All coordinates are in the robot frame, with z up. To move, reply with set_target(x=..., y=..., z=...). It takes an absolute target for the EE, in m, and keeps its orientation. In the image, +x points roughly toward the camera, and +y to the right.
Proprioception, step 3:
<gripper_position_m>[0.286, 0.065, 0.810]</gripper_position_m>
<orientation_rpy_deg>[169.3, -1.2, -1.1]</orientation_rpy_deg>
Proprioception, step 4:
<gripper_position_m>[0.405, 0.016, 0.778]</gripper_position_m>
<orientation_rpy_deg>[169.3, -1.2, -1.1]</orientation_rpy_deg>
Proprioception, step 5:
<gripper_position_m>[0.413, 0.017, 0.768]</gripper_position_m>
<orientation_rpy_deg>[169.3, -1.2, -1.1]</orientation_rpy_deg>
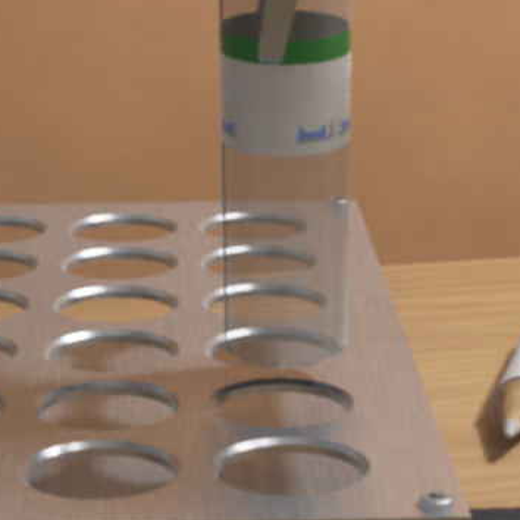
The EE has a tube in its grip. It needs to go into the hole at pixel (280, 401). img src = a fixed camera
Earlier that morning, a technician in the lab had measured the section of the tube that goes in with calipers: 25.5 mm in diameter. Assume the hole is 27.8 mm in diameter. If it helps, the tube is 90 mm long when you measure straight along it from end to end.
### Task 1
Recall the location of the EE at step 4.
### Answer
[0.405, 0.016, 0.778]
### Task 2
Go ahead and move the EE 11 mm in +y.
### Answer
set_target(x=0.413, y=0.028, z=0.768)
